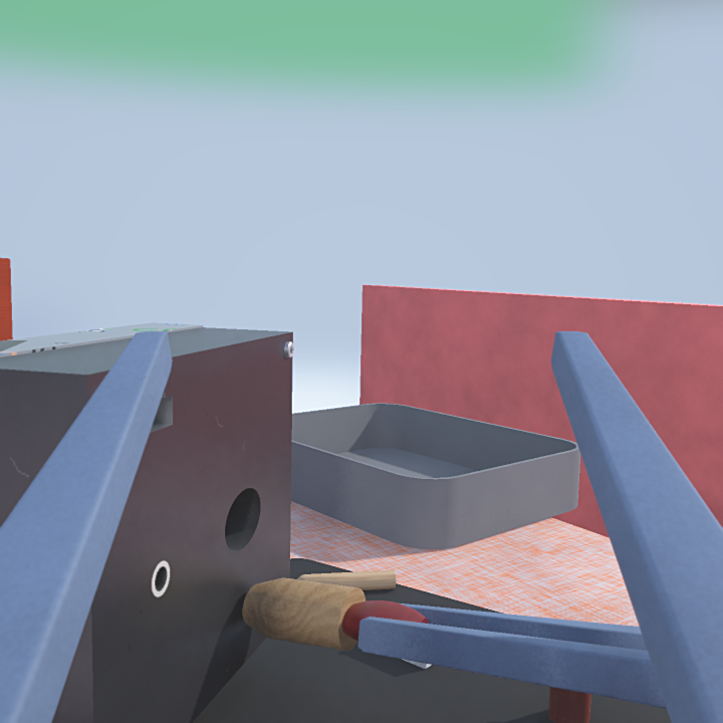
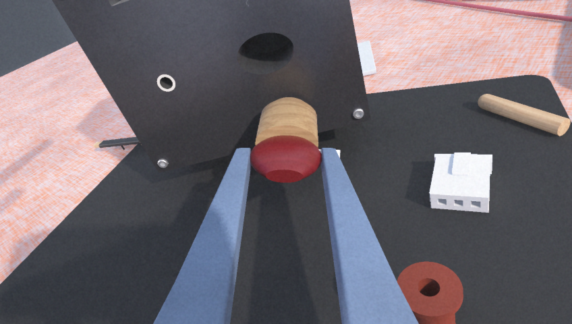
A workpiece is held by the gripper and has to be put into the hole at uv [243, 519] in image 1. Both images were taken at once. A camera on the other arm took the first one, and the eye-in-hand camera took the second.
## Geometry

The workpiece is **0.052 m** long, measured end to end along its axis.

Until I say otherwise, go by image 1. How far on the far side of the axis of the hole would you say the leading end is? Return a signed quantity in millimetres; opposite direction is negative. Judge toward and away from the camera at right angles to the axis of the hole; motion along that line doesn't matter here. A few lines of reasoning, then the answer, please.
Image 1: leading end at (255, 604), hole at (243, 519)
Image 2: leading end at (289, 109), hole at (265, 54)
Let g be the gap along the axis, d the offset away from image 1's camera, and s the offset downward in image 1
s ≈ 24.2 mm
In image 1 it looks 7.2 mm out along the axis: 0.92 g + 0.39 d - 0.02 s = 7.2
In image 2 it looks 14.3 mm across the axis (right is positive): 1.0 d + 0.03 s = 14.3
Solving: g = 2.6 mm, d = 13.6 mm
Answer: 13.6
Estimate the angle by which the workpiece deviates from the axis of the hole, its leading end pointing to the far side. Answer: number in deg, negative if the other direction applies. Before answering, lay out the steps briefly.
If it were straight, the workpiece would be seen about 69° from end-on
It's seen about 66° from end-on
Its tail end leans 69 - 66 = 3° to the near side, so its leading end points to the far side
Answer: 3
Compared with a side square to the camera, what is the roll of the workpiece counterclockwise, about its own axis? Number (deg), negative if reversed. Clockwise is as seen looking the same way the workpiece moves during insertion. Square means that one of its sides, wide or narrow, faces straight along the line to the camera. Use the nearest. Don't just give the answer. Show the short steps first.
Across its leading end, its midline runs from (253, 625) to (257, 583)
Square to the camera, that would run from (252, 625) to (259, 583)
So it's rolled about 9° counterclockwise
Answer: 9
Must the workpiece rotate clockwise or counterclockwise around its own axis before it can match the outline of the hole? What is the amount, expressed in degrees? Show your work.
Across its leading end, its midline runs from (253, 625) to (257, 583)
Matched to the hole, that would run from (255, 623) to (255, 585)
So it's rolled about 16° clockwise
Answer: 16° counterclockwise
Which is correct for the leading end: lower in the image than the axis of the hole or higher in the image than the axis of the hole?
Lower
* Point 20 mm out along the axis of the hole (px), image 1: (307, 526)
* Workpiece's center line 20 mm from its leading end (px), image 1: (317, 613)
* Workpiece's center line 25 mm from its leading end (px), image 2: (287, 136)
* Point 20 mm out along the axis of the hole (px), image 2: (263, 71)
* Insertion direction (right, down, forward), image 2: [0.00, -0.58, 0.81]
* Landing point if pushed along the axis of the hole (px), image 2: (289, 106)
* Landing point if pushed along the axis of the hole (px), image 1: (247, 603)
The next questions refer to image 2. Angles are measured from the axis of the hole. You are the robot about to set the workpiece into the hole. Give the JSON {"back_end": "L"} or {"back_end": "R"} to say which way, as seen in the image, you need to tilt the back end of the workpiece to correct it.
{"back_end": "R"}
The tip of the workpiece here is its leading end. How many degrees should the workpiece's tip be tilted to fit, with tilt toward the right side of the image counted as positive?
-3°
